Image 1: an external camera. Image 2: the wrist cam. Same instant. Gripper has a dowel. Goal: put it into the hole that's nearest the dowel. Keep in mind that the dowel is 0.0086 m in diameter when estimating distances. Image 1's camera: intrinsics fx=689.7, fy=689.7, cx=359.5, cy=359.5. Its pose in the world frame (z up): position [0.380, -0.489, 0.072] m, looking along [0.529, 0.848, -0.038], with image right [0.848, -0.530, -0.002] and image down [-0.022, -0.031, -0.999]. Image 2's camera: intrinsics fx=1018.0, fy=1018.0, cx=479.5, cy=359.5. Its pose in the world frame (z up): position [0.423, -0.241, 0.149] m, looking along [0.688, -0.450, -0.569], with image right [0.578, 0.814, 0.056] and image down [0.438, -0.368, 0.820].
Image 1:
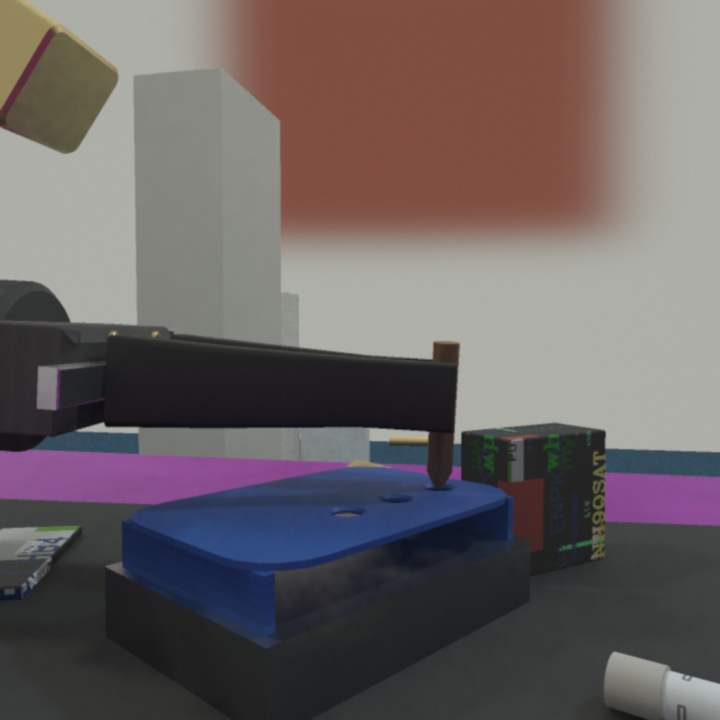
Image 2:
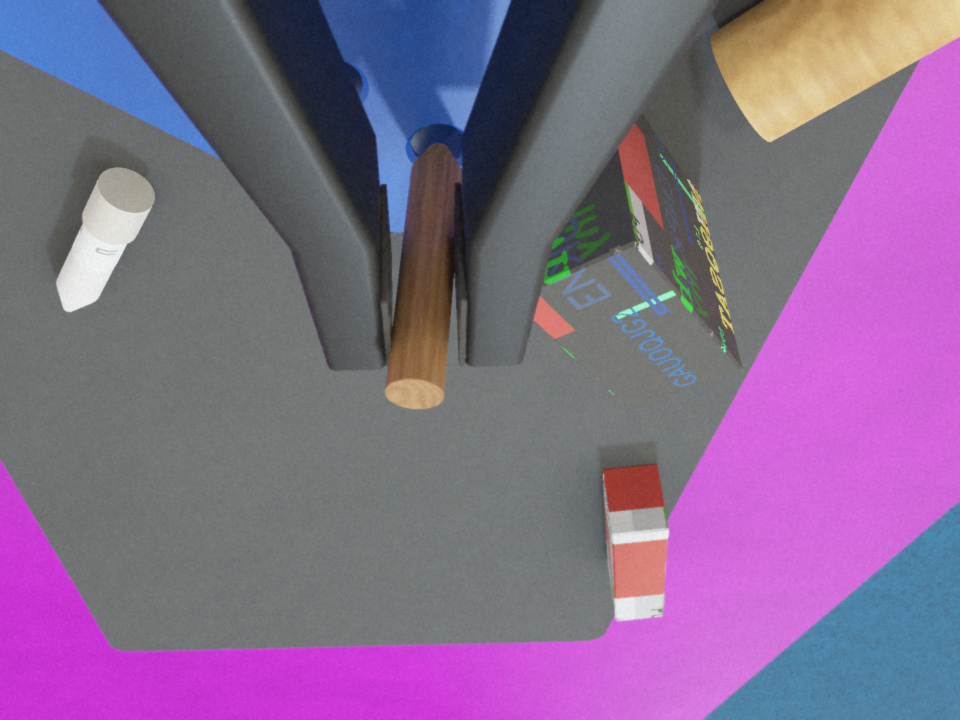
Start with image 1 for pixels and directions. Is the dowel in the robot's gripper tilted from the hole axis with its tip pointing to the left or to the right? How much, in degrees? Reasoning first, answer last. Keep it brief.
Tip at [438, 486]
30 mm back along its center line: [443, 397]
If it were straight, that would be at [438, 395]
The difference has a component of 4.9 px to the right
At about 3.09 px/mm, that's 4.9 / 3.09 = 1.6 mm
Its back end leans asin(1.6 / 30) = 3° that way, so its tip points to the left
So: Left, 3°

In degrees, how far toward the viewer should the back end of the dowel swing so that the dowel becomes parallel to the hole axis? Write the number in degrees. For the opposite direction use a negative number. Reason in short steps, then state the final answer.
If it were straight, the dowel would be seen about 77° from end-on
It's seen about 72° from end-on
Its back end leans 77 - 72 = 5° toward the viewer, so its tip points away from the viewer
So: -5
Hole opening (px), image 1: [438, 487]
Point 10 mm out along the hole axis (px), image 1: [438, 457]
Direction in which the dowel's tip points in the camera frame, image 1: [-0.04, 0.99, 0.15]
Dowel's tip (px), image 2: [438, 149]
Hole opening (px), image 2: [438, 148]
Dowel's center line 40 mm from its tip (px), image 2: [419, 348]
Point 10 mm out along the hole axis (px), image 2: [440, 191]
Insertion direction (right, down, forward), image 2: [-0.06, -0.82, 0.57]
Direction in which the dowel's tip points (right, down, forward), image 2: [0.05, -0.85, 0.53]
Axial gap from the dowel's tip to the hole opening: 0.3 mm
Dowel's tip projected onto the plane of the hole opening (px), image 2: [438, 148]
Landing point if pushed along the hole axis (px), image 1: [438, 487]
